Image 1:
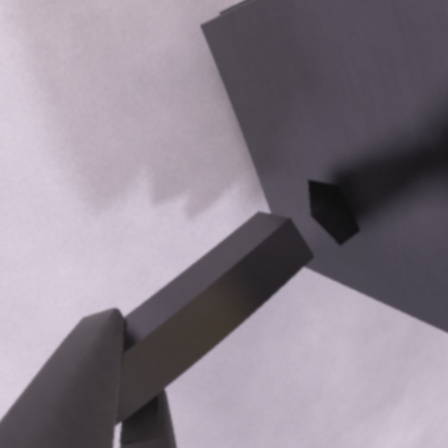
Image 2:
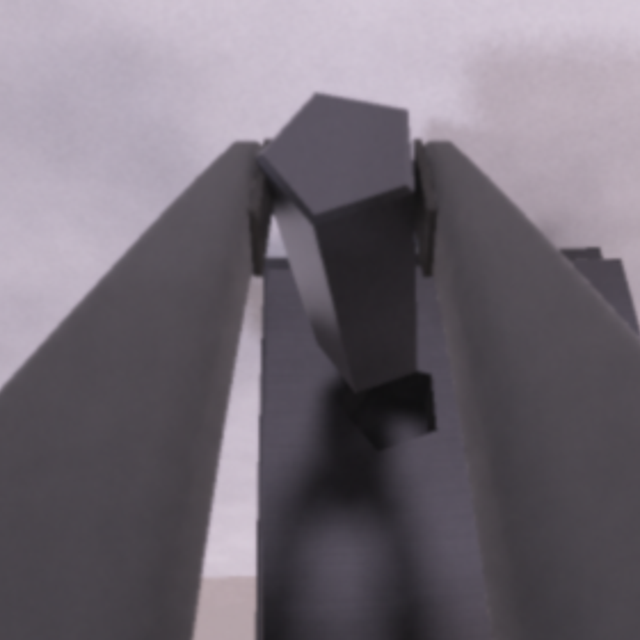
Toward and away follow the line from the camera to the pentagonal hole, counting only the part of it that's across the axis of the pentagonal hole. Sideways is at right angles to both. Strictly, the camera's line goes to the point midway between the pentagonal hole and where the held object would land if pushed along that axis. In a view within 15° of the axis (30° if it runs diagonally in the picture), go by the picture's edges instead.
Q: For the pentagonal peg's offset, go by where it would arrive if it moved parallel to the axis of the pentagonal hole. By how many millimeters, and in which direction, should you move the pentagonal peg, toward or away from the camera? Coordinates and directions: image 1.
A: 6.7 mm toward the camera
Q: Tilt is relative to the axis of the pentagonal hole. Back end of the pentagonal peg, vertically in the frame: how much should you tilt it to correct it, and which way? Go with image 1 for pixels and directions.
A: 8°, up
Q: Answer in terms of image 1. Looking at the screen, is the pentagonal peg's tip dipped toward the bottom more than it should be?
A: No
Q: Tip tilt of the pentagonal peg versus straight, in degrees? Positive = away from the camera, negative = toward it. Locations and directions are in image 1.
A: +3°
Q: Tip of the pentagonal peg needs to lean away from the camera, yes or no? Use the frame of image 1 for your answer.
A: No
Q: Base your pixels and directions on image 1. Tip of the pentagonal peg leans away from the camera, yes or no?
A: Yes
